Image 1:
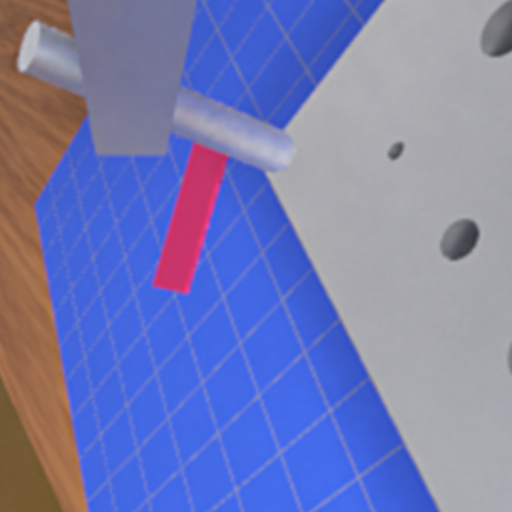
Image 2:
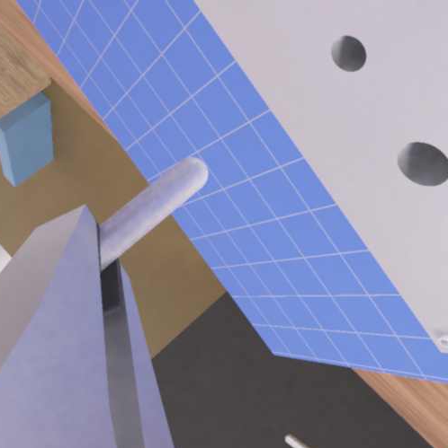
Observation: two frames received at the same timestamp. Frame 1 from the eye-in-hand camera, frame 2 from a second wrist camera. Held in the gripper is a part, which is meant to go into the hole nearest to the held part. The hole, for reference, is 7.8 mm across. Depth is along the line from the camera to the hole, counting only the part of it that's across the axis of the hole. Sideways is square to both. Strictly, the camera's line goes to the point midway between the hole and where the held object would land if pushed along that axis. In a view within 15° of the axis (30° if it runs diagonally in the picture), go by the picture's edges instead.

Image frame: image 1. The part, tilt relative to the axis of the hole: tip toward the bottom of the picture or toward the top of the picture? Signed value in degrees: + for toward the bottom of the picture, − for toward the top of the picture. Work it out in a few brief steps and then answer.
Tip at (289,157)
30 mm back along its center line: (123,86)
If it were straight, that would be at (125,80)
The difference has a component of 6.4 px toward the bottom of the picture
At about 7.95 px/mm, that's 6.4 / 7.95 = 0.8 mm
Its tail end leans asin(0.8 / 30) = 2° that way, so its tip points toward the top of the picture
Answer: -2
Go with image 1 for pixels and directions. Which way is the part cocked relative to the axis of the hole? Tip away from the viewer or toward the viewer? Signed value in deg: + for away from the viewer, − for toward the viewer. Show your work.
If it were straight, the part would be seen about 54° from end-on
It's seen about 54° from end-on
Its tail end leans 54 - 54 = 0°
Answer: 0
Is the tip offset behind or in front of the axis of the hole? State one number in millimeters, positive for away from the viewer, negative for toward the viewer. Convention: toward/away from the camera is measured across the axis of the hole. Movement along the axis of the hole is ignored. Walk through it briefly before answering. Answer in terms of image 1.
Image 1: tip at (289,157), hole at (459,239)
Image 2: tip at (202,164), hole at (348,54)
Let g be the gap along the axis, d the offset away from image 1's camera, and s the offset downward in image 1
s ≈ -0.3 mm
In image 1 it looks 27.8 mm out along the axis: 0.65 g + 0.76 d = 27.8
In image 2 it looks -1.1 mm across the axis (down is positive): -0.96 d + 0.27 s = -1.1
Solving: g = 41.5 mm, d = 1.1 mm
Answer: 1.1
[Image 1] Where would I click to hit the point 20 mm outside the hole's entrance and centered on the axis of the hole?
(385,205)
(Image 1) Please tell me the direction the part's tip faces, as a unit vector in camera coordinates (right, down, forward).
[0.86, 0.17, 0.49]
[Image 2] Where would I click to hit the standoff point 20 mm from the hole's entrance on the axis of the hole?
(283,107)
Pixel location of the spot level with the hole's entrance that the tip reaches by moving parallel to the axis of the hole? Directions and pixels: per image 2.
(345,49)
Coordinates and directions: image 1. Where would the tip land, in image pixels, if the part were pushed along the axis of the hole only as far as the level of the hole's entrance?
(456,236)
